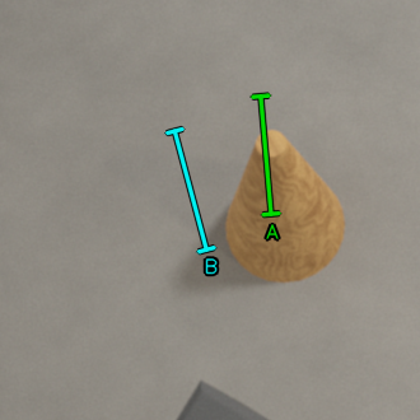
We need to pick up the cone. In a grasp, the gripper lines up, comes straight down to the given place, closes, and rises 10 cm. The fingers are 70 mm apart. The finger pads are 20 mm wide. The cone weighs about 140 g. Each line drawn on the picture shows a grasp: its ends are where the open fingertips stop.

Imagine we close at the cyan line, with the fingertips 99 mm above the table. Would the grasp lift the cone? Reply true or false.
false
